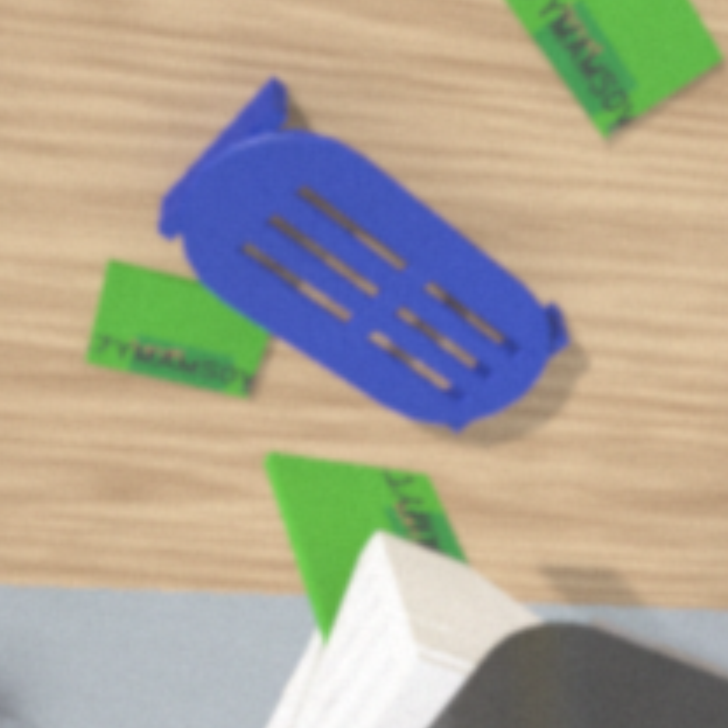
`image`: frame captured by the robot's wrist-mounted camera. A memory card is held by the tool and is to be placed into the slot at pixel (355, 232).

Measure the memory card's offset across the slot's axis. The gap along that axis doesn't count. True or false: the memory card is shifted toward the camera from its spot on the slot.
True

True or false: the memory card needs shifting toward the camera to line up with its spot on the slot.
False

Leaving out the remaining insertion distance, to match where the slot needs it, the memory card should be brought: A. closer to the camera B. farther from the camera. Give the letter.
B

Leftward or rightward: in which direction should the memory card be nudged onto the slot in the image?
Rightward

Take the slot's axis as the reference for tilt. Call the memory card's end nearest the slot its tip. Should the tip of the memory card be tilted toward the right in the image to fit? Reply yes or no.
yes

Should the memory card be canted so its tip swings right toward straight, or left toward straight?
Right

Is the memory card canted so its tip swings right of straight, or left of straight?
Left

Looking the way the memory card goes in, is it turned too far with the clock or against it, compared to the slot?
Against it

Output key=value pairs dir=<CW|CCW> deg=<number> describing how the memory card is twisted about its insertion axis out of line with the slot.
dir=CCW deg=16.7
